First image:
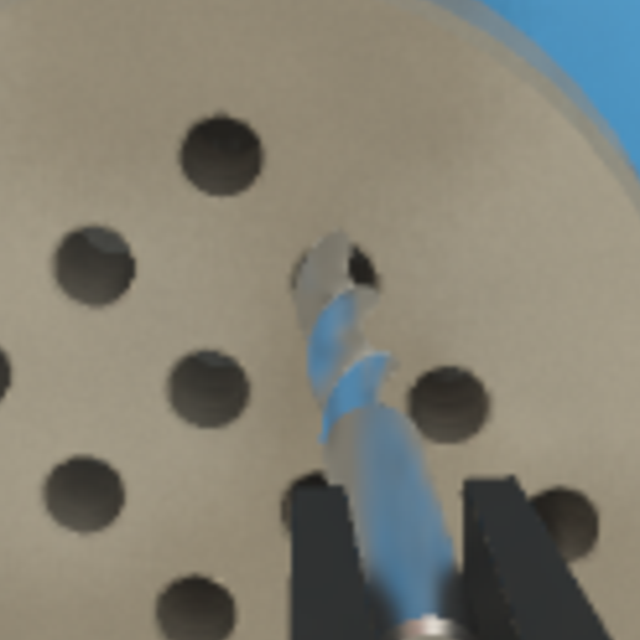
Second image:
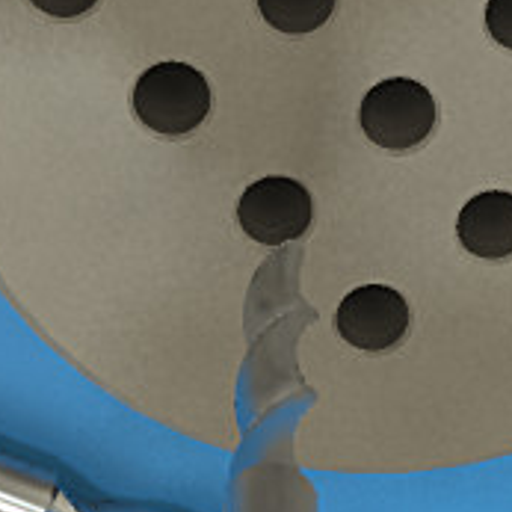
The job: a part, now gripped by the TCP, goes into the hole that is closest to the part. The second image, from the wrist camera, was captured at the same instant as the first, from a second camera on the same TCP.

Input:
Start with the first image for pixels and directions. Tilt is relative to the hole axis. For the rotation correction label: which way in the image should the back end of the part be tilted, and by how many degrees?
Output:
Left, 5°
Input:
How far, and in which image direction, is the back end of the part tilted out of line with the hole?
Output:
5° to the right
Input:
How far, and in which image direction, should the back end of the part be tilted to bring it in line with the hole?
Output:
5° to the left
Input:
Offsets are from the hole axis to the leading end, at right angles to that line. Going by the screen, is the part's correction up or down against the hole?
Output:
The correction is down on the screen.
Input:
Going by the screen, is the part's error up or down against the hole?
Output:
The error is up on the screen.
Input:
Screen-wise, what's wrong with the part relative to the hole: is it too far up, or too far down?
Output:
It's too far up on the screen.
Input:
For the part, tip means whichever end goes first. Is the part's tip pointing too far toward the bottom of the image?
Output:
No
